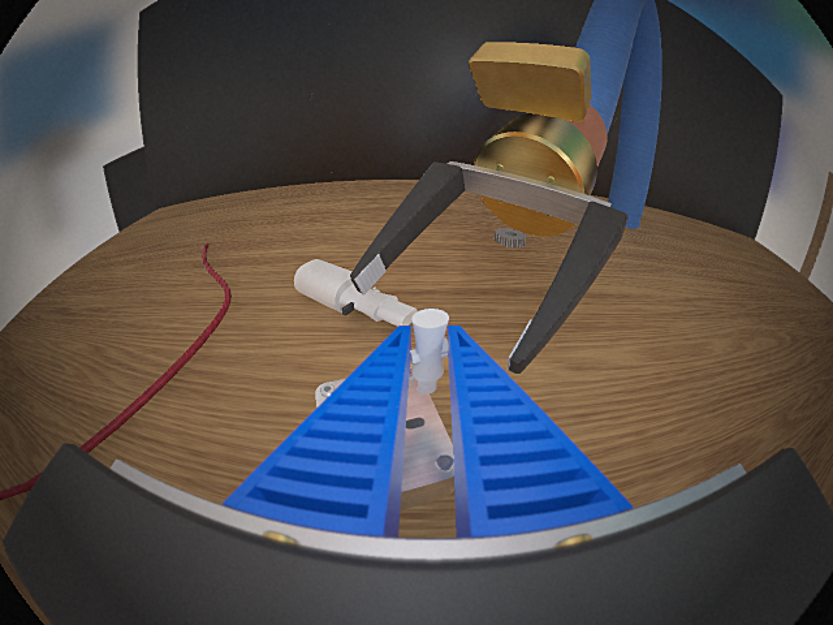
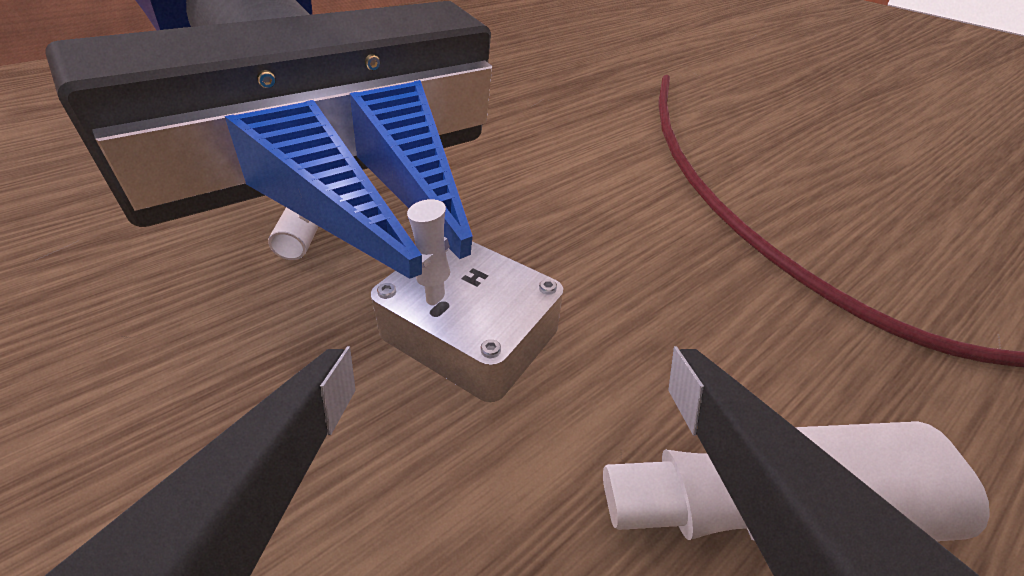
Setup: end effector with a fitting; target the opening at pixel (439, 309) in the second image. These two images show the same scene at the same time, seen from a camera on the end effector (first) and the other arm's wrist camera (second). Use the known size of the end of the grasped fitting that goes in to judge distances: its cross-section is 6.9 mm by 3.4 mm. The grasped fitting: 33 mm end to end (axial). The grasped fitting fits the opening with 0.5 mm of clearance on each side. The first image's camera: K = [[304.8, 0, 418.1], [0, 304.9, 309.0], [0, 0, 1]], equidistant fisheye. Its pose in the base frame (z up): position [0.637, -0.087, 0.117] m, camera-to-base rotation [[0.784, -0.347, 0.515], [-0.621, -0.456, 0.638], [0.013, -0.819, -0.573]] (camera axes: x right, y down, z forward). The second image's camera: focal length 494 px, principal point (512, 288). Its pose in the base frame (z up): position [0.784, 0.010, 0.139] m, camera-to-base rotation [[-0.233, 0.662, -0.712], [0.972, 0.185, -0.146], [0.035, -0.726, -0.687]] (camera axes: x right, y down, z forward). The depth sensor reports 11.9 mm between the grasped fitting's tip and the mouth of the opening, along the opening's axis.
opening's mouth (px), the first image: (414, 423)
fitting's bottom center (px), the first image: (426, 390)
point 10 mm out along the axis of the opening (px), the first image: (414, 407)
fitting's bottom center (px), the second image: (435, 299)
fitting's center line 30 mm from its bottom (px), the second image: (427, 218)
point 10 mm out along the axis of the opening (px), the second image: (437, 287)
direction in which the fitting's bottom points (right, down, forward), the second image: [-0.03, 0.73, 0.68]
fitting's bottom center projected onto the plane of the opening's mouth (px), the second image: (438, 325)
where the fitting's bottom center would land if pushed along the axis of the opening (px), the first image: (425, 410)

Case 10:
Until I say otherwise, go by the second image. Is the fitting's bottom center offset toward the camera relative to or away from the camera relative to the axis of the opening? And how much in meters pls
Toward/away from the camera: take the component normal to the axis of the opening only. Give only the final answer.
toward, 0.0074 m

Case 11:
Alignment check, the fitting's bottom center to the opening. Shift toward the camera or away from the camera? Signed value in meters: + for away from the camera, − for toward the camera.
0.0074

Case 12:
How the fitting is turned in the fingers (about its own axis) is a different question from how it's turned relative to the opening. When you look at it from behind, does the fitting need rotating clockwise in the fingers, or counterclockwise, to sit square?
clockwise

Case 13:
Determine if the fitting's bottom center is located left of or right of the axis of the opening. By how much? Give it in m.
left, 0.0009 m

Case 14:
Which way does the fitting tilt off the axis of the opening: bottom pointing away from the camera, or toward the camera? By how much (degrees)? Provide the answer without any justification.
0°

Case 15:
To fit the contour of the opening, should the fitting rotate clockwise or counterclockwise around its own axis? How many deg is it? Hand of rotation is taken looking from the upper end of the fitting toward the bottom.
0°

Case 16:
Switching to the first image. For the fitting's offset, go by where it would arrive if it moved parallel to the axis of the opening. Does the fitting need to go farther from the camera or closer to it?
Closer to the camera, by 6.2 mm.

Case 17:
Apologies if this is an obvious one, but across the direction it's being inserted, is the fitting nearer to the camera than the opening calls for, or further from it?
further
